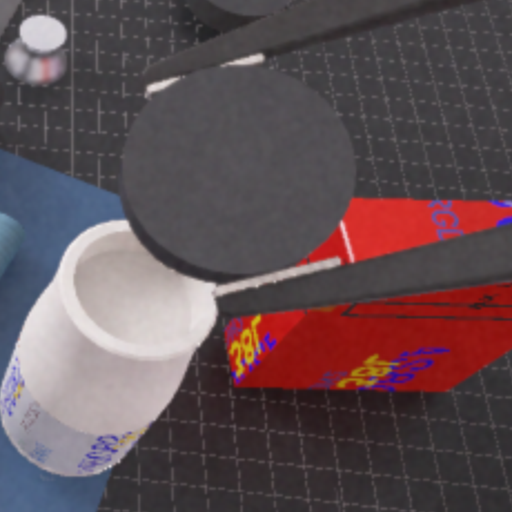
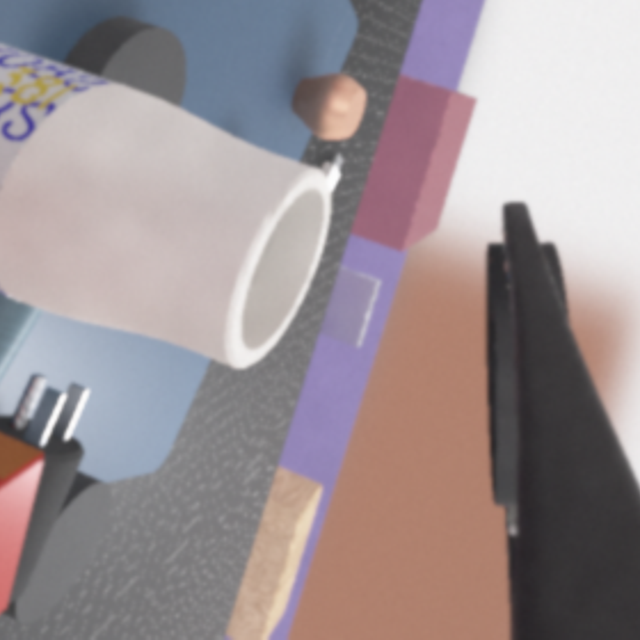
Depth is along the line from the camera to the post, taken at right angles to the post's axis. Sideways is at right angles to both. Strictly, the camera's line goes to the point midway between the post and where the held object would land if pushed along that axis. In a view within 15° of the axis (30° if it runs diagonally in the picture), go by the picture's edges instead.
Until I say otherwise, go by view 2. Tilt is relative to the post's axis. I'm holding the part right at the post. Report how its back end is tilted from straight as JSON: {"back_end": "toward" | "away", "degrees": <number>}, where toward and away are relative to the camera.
{"back_end": "away", "degrees": 5}

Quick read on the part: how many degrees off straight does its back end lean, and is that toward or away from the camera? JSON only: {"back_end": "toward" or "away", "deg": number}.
{"back_end": "away", "deg": 5}

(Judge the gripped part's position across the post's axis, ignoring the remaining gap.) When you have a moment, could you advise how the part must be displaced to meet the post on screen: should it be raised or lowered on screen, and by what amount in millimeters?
Raised, 4 mm

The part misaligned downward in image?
Yes

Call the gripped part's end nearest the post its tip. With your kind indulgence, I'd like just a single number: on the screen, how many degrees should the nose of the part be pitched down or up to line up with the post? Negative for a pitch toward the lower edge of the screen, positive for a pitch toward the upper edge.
+21°

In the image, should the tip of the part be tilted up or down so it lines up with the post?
up

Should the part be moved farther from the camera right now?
Yes

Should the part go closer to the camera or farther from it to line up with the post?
Farther

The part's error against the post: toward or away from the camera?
Toward
